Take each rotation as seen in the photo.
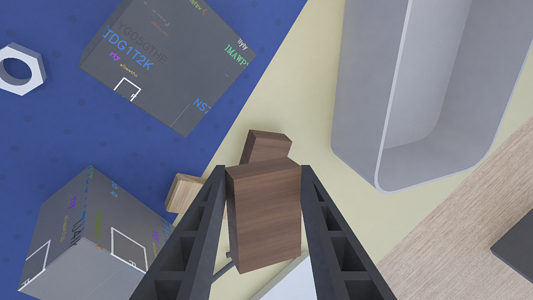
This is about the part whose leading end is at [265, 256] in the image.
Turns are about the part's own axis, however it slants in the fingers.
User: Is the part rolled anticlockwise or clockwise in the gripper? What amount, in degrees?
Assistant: Anticlockwise, 23°
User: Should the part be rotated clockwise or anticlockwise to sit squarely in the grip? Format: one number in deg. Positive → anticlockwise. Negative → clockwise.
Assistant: -23
